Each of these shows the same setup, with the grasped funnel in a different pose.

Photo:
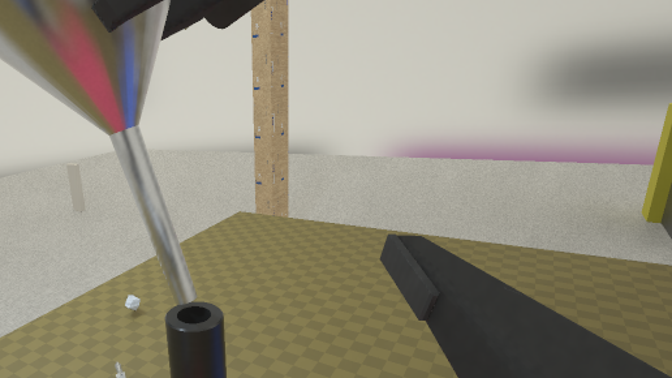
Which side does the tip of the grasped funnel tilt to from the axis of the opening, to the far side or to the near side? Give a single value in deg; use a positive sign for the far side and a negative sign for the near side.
-5
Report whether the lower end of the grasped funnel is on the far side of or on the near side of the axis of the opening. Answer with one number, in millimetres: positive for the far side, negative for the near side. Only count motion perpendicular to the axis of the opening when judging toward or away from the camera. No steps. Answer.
+4.0
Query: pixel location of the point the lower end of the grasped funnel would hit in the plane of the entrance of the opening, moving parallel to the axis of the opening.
[186, 307]
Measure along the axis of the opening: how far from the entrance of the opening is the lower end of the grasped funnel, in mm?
2.6 mm

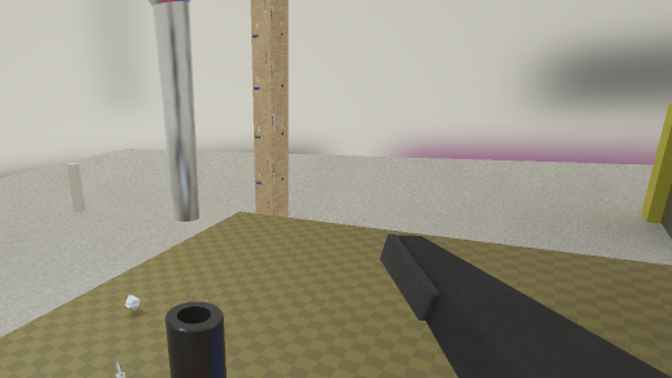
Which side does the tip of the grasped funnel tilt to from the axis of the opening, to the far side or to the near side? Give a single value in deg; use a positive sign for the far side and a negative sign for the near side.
0
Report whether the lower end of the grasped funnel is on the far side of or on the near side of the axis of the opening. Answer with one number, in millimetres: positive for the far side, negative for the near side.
0.0
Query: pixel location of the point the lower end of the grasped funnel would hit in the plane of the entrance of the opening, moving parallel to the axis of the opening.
[194, 314]
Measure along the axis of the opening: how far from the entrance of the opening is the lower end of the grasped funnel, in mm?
26.7 mm

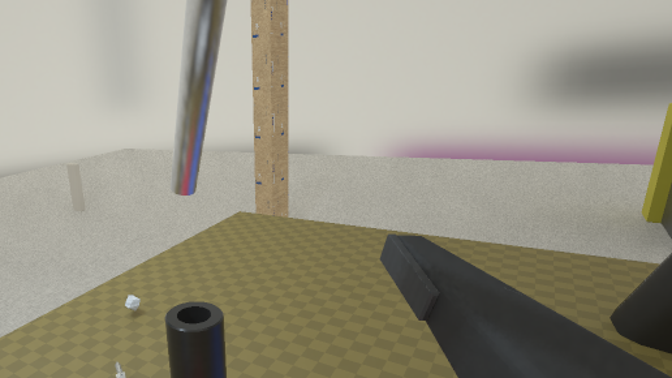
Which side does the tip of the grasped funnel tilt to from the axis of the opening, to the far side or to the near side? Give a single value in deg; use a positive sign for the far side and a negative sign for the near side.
+19
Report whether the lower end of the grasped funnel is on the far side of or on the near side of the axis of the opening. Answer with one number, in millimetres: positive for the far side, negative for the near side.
+1.6
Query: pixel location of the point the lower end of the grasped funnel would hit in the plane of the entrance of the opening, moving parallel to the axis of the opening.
[192, 311]
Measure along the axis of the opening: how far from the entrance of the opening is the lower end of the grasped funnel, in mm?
33.6 mm

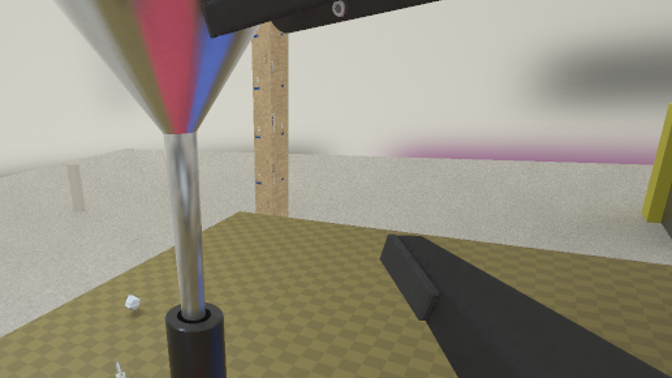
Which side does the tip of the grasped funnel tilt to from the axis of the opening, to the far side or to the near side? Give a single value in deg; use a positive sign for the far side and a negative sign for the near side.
0
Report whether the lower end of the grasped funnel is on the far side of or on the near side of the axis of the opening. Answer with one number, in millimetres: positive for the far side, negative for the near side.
0.0
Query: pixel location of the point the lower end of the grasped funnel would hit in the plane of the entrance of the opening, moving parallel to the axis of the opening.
[193, 314]
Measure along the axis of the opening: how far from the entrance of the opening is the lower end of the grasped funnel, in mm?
0.2 mm

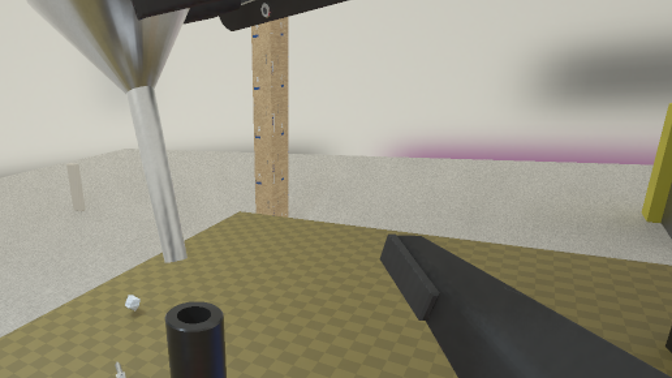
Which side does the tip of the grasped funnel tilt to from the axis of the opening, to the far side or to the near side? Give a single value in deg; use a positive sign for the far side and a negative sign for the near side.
-18
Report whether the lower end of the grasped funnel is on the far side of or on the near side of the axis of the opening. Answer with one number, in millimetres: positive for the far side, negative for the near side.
+8.9
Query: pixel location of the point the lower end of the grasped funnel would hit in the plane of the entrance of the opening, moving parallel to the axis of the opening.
[179, 300]
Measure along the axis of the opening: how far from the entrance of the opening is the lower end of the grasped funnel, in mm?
12.1 mm

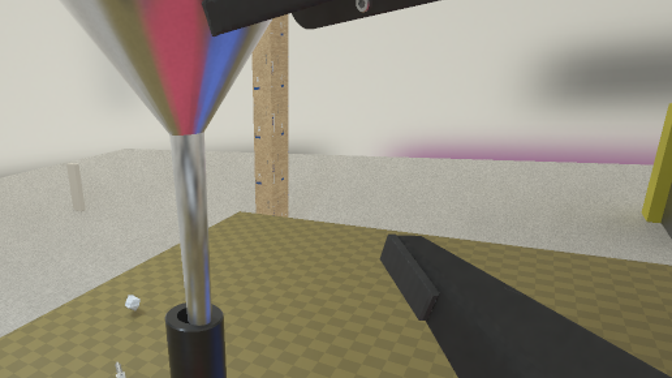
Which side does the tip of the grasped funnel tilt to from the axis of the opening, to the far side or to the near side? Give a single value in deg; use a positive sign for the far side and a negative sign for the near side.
0
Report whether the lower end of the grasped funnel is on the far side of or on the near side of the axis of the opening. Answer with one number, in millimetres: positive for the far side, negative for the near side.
-2.7
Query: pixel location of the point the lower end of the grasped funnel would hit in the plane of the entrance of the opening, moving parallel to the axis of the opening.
[199, 319]
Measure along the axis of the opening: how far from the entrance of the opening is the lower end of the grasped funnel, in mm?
0.1 mm

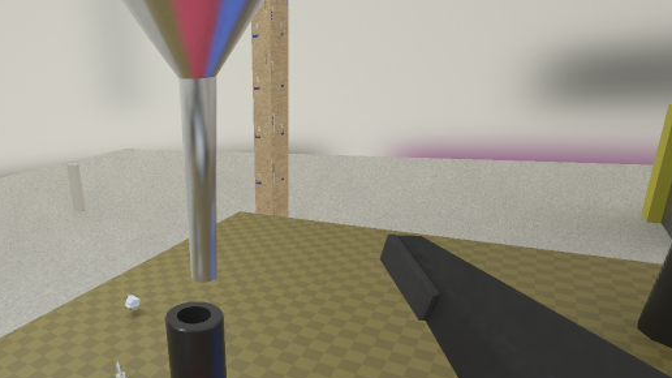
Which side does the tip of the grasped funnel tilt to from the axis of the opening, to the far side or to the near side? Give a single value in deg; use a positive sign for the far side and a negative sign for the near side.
+6
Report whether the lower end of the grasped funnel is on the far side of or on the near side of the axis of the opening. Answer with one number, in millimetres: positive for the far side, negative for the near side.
-2.4
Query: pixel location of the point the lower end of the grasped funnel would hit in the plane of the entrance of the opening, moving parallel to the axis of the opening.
[206, 318]
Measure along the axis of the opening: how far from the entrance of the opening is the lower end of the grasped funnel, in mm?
12.1 mm

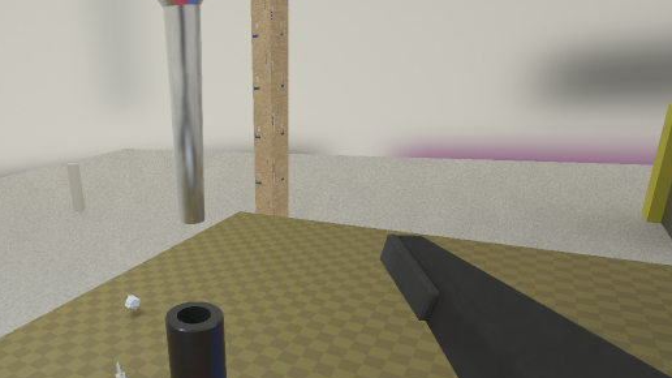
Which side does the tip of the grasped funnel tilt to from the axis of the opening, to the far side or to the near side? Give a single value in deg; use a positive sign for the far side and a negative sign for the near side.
+4
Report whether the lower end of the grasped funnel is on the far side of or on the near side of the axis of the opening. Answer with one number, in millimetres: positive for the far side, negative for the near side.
+0.6
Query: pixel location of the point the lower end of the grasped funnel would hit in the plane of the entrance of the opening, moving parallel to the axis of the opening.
[198, 313]
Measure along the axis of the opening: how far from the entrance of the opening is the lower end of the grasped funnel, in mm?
25.9 mm
